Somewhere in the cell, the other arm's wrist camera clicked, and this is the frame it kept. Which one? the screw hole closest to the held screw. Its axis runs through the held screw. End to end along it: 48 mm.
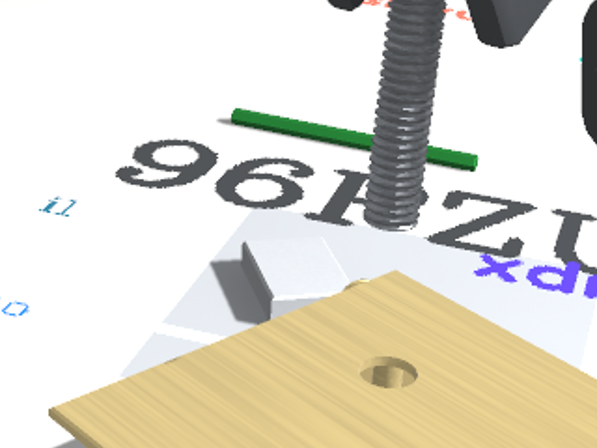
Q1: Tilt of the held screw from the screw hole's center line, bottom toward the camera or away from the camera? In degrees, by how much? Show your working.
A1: Bottom at [390, 221]
30 mm back along its center line: [416, 13]
If it were straight, that would be at [410, 15]
The difference has a component of 3.6 px away from the camera
At about 2.32 px/mm, that's 3.6 / 2.32 = 1.6 mm
Its top leans asin(1.6 / 30) = 3° that way, so its bottom points toward the camera
Answer: 3° toward
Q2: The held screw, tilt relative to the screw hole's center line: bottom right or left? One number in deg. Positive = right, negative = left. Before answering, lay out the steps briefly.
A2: Bottom at [390, 221]
30 mm back along its center line: [416, 13]
If it were straight, that would be at [410, 15]
The difference has a component of 5.1 px right
At about 7.61 px/mm, that's 5.1 / 7.61 = 0.7 mm
Its top leans asin(0.7 / 30) = 1° that way, so its bottom points left
Answer: -1
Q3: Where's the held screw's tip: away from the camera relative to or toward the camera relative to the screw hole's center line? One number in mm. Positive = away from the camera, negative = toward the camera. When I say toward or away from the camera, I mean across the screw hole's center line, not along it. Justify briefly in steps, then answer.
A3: Bottom at [390, 221], screw hole at [388, 372]
Gap along the axis ≈ 26.6 mm
Pushed straight in, it lands at [373, 384]
Its miss has a component of 14.3 px toward the camera
Scale that way ≈ 3.64 px/mm
Offset = 14.3 / 3.64 = 3.9 mm
Answer: -3.9
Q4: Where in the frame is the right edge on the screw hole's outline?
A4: [417, 375]
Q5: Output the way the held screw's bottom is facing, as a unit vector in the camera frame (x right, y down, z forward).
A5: [-0.10, 0.94, 0.34]
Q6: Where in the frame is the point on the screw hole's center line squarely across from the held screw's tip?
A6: [405, 210]
